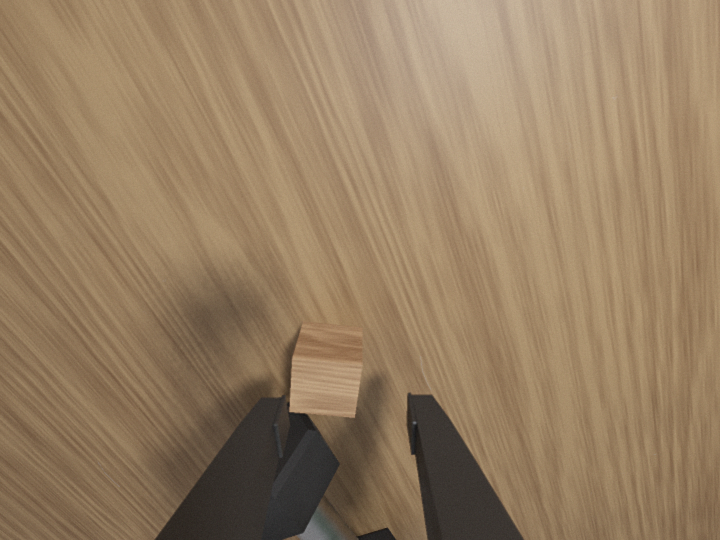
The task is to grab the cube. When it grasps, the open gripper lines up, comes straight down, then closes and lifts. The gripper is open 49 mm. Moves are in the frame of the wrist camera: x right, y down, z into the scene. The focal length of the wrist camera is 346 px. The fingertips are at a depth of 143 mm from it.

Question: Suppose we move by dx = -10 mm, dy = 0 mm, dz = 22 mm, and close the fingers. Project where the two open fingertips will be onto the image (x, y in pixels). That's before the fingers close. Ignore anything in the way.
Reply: [275, 391] and [378, 389]

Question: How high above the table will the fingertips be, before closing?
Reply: 31 mm

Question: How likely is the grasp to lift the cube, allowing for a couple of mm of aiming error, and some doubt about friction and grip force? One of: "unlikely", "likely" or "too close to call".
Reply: too close to call

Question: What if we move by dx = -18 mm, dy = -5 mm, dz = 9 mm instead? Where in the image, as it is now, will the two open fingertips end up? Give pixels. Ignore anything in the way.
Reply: [251, 390] and [362, 388]

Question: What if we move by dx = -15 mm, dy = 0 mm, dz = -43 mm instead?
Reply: [206, 470] and [375, 467]
